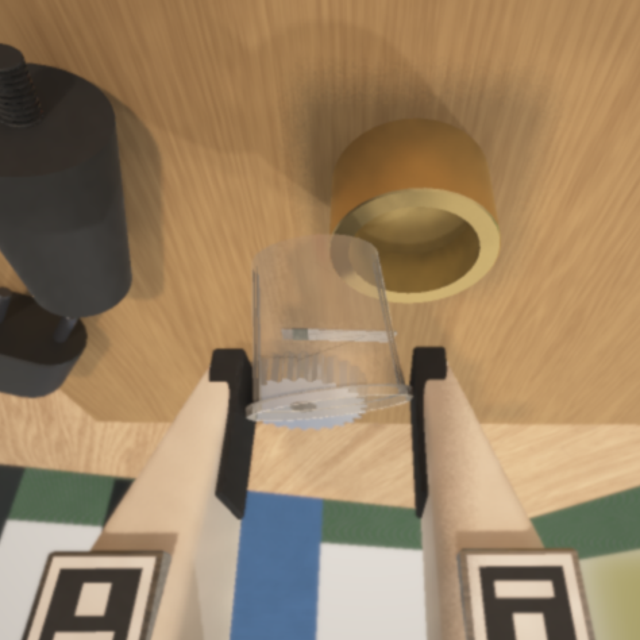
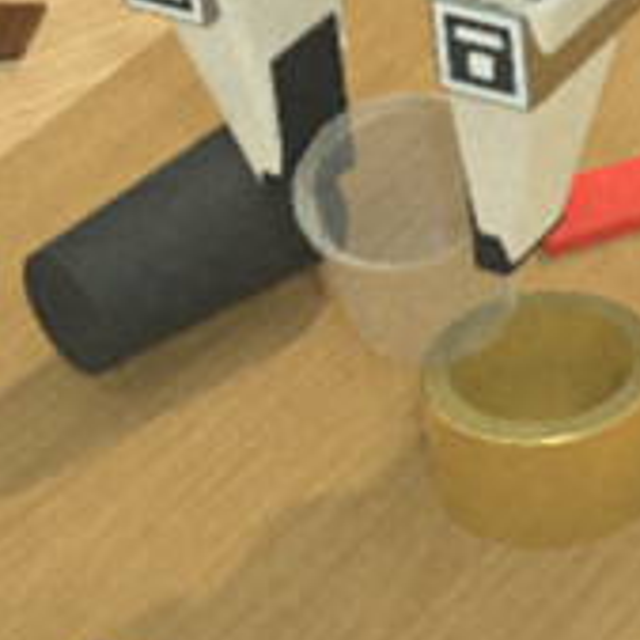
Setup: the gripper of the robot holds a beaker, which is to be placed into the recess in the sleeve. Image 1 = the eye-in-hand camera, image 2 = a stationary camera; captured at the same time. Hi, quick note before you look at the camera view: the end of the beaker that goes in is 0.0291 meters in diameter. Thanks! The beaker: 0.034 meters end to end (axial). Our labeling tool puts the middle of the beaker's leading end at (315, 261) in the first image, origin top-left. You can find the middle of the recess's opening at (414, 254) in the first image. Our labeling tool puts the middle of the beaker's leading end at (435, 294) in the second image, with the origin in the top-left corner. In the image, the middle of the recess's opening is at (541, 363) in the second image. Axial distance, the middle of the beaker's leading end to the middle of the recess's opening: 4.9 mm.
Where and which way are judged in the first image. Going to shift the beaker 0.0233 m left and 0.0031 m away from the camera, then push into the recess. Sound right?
No. That move goes the wrong way. Swing the beaker's rear end 7° left and 18° towards the camera, pivoting on its leading end. Move the beaker 0.0233 m right and 0.0031 m away from the camera. Then slide it straight in.
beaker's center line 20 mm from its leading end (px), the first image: (324, 345)
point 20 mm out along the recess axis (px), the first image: (418, 324)
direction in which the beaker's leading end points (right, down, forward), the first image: [-0.13, -0.96, 0.23]
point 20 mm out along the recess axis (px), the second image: (530, 268)
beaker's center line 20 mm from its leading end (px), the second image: (415, 228)
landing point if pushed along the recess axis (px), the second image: (438, 316)
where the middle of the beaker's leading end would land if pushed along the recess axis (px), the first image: (316, 245)

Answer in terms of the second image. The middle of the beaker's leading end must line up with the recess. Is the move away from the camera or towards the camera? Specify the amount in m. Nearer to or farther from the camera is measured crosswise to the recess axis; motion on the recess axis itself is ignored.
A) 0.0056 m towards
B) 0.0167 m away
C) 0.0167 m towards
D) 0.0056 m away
C

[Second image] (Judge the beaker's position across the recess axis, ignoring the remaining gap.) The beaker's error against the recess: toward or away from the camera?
Away
